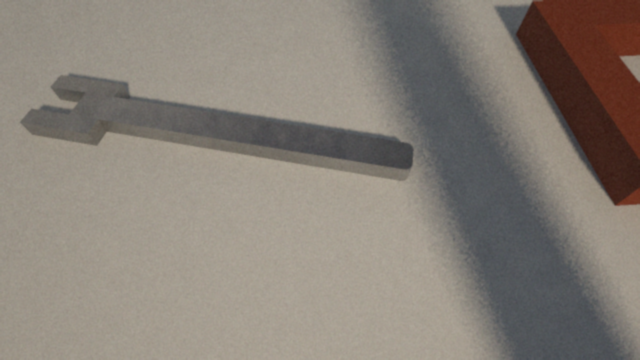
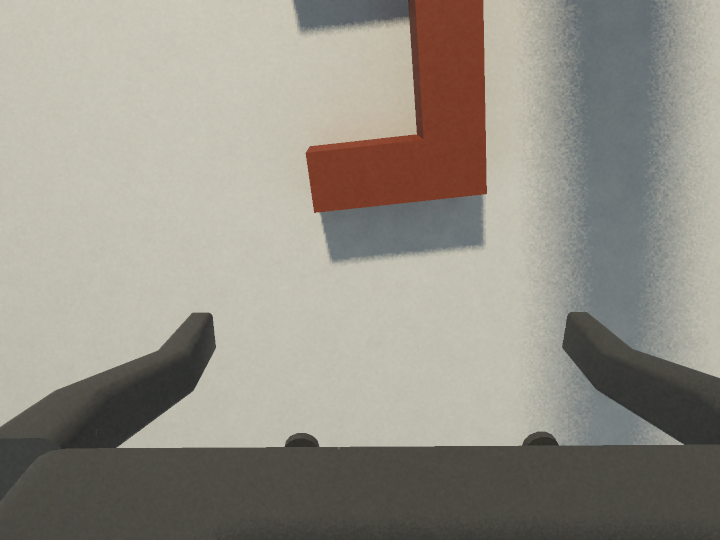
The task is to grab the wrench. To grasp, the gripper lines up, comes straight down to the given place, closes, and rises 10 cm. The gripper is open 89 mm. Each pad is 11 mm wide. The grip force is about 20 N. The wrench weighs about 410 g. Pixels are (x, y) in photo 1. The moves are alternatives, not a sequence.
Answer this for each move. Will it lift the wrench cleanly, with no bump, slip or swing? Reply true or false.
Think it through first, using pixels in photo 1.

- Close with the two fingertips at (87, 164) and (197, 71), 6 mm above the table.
Way in: clear.
The fingers overlap it by 5 mm from their tips.
Width at the pads: 21 mm
Once gripped, the pads press on it about 15° from head-on.
Weight: about 410 g
Center of mass: (202, 129), 38 mm horizontally from the middle of where it's gripped
That's more twist than the pads can resist.
Answer: false

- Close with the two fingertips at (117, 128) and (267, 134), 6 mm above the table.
Way in: a finger hits the wrench at (115, 116).
Answer: false
